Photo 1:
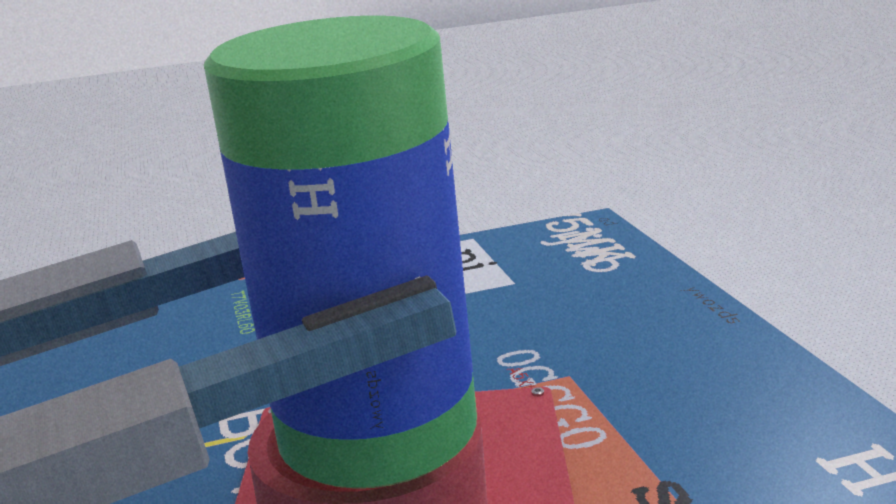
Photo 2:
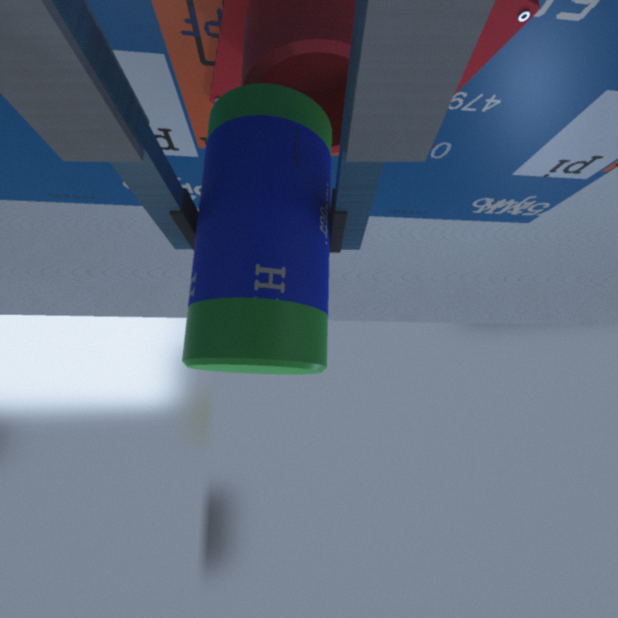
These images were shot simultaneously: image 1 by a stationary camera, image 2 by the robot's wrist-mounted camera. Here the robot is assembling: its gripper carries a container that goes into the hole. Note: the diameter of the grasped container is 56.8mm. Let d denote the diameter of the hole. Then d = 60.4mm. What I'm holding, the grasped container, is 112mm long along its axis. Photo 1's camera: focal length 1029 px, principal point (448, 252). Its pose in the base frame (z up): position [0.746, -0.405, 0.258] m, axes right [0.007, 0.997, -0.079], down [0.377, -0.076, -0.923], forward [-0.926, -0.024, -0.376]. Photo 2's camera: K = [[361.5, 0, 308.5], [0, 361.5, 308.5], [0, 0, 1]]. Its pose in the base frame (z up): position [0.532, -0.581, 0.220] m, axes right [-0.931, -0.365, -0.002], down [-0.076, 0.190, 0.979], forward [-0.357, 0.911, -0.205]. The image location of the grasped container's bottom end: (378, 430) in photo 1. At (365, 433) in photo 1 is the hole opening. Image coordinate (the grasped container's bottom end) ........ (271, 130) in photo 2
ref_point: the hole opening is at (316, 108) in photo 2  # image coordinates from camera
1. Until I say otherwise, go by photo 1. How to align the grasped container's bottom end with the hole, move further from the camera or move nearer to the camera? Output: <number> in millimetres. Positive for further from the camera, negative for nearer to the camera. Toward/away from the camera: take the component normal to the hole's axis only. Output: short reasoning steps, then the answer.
Photo 1: leading end at (378, 430), hole at (365, 433)
Photo 2: leading end at (271, 130), hole at (316, 108)
Let g be the gap along the axis, d the offset away from photo 1's camera, and s the offset to the right in photo 1
s ≈ 3.9 mm
In photo 1 it looks 0.2 mm out along the axis: 0.85 g + 0.52 d = 0.2
In photo 2 it looks -21.1 mm across the axis (right is positive): 0.96 d - 0.26 s = -21.1
Solving: g = 13.0 mm, d = -20.9 mm
So: 20.9
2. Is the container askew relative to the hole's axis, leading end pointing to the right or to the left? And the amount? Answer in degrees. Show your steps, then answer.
Leading end at (378, 430)
50 mm back along its center line: (355, 272)
If it were straight, that would be at (358, 269)
The difference has a component of 3.8 px to the left
At about 3.78 px/mm, that's 3.8 / 3.78 = 1.0 mm
Its rear end leans asin(1.0 / 50) = 1° that way, so its leading end points to the right
So: right, 1 degree
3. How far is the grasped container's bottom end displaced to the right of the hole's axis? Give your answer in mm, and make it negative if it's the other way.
3.9
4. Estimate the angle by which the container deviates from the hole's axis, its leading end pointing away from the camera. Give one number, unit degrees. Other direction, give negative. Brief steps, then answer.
Leading end at (378, 430)
50 mm back along its center line: (355, 272)
If it were straight, that would be at (358, 269)
The difference has a component of 2.6 px nearer to the camera
At about 1.45 px/mm, that's 2.6 / 1.45 = 1.8 mm
Its rear end leans asin(1.8 / 50) = 2° that way, so its leading end points further from the camera
So: 2
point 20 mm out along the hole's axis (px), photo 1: (357, 375)
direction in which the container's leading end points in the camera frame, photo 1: [0.09, 0.91, 0.41]
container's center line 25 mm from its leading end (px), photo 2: (268, 177)
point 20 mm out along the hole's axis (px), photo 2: (316, 145)
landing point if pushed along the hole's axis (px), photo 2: (272, 106)
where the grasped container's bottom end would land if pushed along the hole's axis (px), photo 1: (382, 469)
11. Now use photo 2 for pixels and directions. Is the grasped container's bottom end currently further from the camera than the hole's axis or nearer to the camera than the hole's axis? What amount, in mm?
nearer, 0.2 mm
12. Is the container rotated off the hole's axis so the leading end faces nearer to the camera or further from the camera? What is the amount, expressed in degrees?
further, 2 degrees
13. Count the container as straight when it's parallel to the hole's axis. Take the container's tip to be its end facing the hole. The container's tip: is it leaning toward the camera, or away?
away
